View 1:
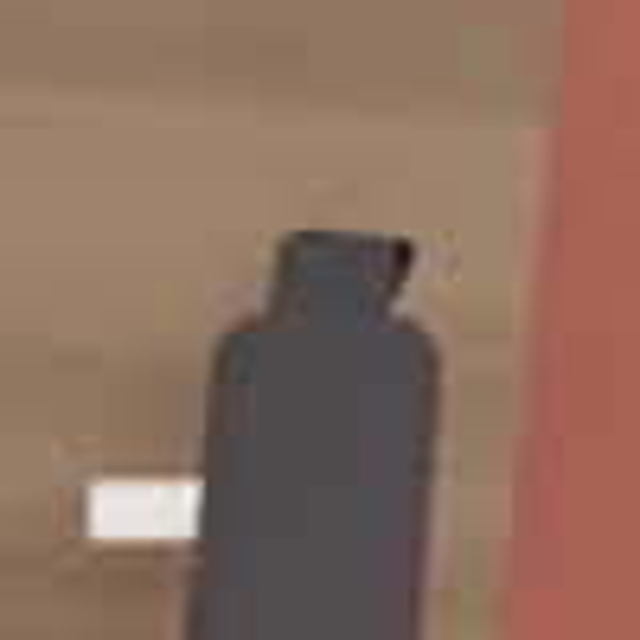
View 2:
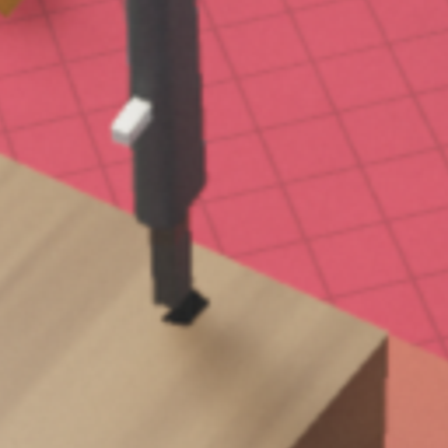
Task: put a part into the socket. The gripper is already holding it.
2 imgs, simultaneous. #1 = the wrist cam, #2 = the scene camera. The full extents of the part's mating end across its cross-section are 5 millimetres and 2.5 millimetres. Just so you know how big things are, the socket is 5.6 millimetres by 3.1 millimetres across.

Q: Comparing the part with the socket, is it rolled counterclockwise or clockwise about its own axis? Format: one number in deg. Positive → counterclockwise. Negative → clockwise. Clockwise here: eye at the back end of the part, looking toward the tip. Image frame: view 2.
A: 6
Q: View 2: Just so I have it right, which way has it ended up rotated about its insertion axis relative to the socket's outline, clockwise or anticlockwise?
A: Anticlockwise
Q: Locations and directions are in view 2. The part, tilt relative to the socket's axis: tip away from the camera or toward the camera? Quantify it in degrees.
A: Away, 2°
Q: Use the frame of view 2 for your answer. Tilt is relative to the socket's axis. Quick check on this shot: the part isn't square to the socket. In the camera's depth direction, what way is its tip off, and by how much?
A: Away from the camera, 2°
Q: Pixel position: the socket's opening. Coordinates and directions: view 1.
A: (350, 268)
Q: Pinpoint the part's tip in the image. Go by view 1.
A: (336, 262)
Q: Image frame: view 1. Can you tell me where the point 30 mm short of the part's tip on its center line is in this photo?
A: (313, 515)
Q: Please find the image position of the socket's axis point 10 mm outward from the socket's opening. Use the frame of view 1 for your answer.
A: (351, 336)
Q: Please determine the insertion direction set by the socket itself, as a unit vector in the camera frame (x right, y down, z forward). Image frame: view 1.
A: [0.01, -0.33, 0.94]
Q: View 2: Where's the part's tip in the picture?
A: (175, 292)
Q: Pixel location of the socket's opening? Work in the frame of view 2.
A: (187, 309)
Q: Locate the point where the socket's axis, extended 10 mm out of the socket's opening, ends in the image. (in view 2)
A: (183, 238)
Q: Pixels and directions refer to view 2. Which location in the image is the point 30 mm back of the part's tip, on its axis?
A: (164, 73)
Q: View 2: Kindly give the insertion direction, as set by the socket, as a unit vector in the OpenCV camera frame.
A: [0.09, 0.61, 0.79]
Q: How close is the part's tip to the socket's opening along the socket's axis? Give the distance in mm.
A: 2.5 mm
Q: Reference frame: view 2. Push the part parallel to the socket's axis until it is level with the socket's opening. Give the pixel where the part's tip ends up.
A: (176, 309)
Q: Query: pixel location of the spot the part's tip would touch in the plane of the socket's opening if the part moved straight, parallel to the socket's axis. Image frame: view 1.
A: (335, 246)
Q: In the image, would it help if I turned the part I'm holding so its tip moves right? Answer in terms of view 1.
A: No
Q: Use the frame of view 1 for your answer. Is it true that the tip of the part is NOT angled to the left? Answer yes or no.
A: yes
